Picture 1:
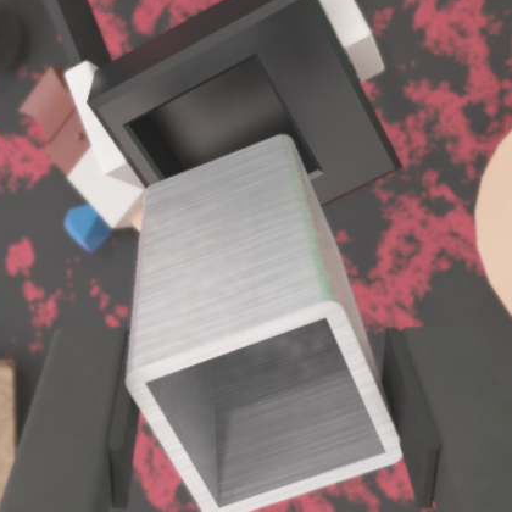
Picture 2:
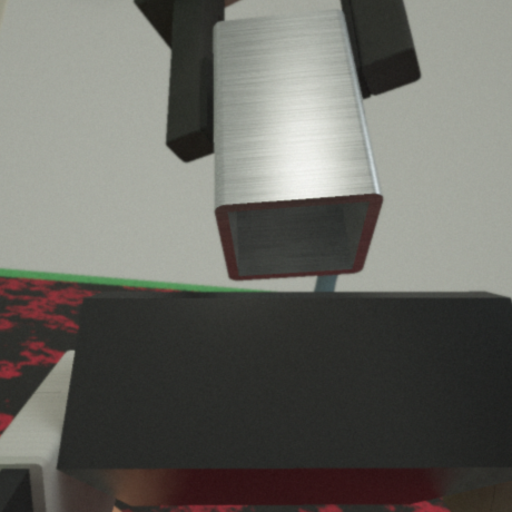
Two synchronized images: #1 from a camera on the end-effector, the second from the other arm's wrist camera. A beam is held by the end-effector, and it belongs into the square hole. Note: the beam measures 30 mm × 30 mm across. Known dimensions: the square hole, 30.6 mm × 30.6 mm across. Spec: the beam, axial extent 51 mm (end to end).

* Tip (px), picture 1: (243, 224)
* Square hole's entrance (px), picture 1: (225, 149)
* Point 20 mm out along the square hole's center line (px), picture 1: (230, 195)
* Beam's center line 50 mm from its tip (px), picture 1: (268, 411)
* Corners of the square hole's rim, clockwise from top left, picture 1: (128, 126), (254, 58), (318, 171), (199, 231)
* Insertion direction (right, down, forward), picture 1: [-0.04, -0.44, 0.90]
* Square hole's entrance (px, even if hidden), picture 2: (312, 351)
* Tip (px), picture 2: (296, 243)
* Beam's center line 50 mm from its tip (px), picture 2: (278, 73)
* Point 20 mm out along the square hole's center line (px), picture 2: (302, 250)
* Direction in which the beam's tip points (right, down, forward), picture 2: [0.01, 0.87, -0.49]
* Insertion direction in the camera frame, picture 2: [0.00, 0.86, -0.51]
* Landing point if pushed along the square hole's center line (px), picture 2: (307, 360)
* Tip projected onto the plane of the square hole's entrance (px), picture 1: (236, 165)

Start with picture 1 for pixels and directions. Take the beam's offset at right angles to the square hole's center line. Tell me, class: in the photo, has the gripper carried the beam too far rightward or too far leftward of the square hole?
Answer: It has carried it too far rightward.

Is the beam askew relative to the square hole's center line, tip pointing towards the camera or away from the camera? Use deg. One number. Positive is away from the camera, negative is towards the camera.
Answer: 1.4

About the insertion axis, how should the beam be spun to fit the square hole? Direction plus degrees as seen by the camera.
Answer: CCW 6.5°

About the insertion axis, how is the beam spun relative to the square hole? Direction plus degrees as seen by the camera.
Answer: CW 6.5°

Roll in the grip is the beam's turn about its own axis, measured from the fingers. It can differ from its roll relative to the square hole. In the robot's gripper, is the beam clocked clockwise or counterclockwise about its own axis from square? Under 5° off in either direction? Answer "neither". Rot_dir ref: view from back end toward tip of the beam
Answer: Counterclockwise

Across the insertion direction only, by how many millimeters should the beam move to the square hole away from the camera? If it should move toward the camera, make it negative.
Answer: -4.3 mm
